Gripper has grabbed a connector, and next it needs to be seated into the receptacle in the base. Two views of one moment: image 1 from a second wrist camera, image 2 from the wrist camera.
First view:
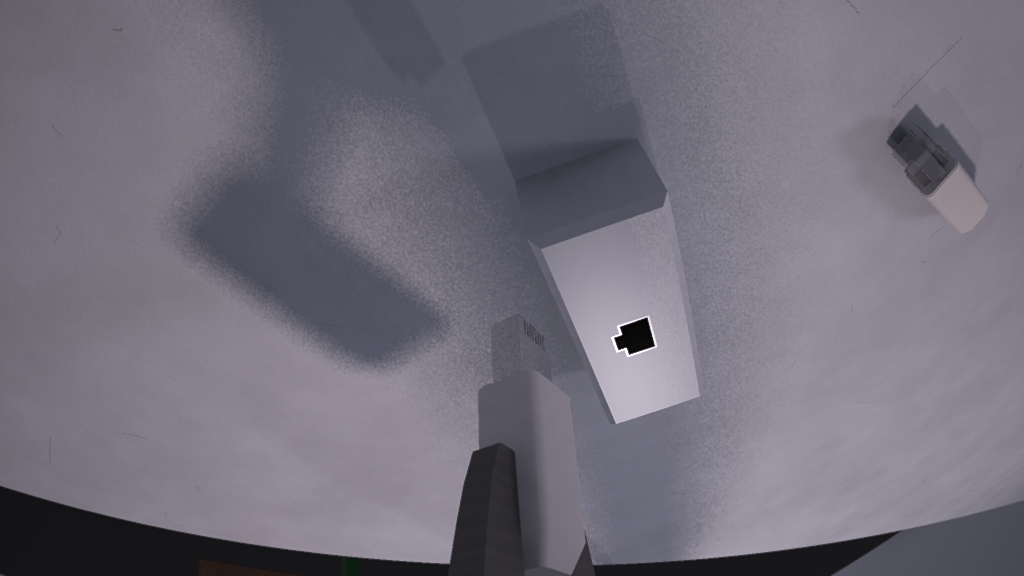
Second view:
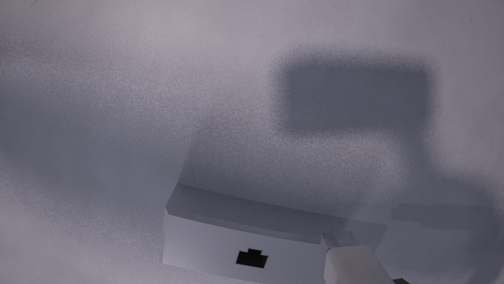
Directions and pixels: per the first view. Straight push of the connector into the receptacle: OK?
Not yet. Swing the connector's back end 5° to the right and 3° toward the viewer, pivoting on its tip. Twist it 15° clockwise, as seen from its back end. Shift the connector 25.6 mm to the right and 24.0 mm away from the viewer. Then slide it straight in.
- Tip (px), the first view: (520,332)
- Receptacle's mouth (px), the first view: (637,336)
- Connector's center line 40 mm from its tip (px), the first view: (532,515)
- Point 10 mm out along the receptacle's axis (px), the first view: (648,367)
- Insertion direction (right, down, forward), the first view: [-0.11, -0.69, 0.72]
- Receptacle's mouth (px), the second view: (251,259)
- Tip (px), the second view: (335,239)
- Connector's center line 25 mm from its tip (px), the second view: (355,280)
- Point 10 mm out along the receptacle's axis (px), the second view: (252,275)
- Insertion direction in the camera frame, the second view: [-0.02, -0.29, 0.96]
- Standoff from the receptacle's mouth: 9.9 mm
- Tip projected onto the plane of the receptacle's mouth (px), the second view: (328,225)
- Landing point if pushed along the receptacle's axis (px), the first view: (514,299)
